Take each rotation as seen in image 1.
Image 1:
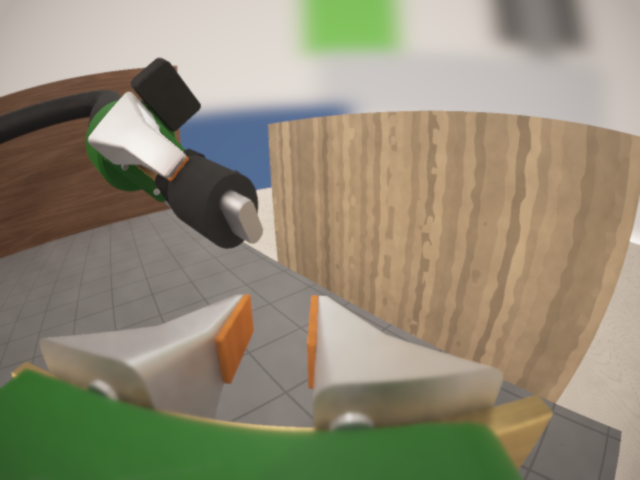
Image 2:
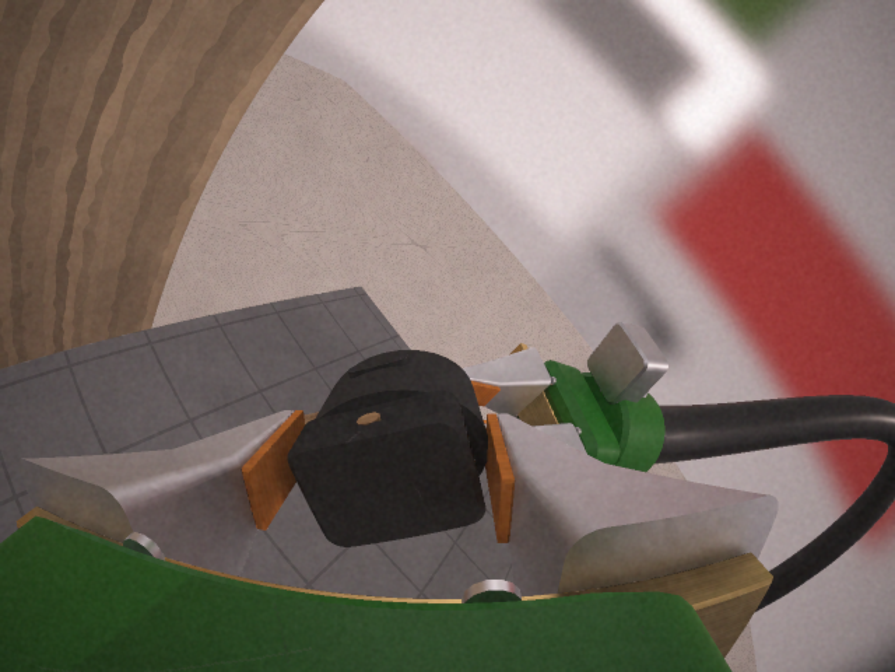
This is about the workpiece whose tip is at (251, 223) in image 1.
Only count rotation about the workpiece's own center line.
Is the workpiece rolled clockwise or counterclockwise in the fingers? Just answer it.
clockwise
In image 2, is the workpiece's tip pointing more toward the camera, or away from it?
away
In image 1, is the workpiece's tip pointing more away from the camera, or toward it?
toward
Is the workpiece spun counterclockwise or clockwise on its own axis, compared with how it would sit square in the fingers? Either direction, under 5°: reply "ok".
clockwise
